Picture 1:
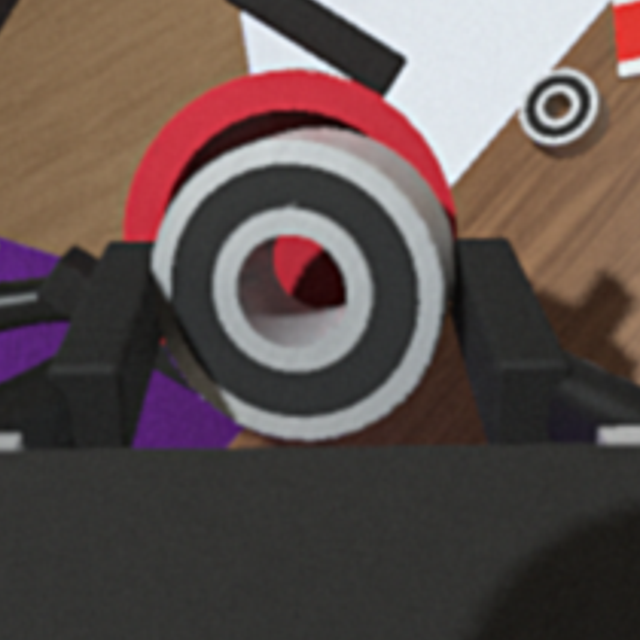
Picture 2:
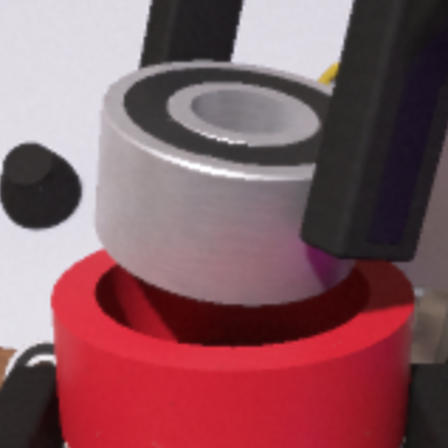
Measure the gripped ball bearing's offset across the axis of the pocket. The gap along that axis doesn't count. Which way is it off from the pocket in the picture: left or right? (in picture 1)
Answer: Right

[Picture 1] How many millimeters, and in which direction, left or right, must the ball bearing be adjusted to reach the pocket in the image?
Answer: 4 mm, left

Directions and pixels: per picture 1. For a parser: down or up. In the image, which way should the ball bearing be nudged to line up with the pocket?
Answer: up

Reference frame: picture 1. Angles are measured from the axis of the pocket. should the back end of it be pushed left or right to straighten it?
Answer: right

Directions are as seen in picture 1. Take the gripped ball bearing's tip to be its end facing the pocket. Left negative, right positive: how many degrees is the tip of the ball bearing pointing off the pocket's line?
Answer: 13°

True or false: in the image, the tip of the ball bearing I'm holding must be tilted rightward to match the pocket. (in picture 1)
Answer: False
